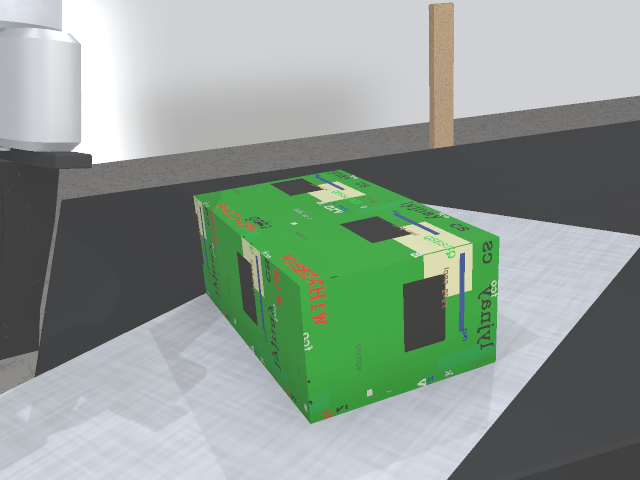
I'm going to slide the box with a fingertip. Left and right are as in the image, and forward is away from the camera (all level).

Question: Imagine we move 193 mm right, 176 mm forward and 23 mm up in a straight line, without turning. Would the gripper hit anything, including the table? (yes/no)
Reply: yes
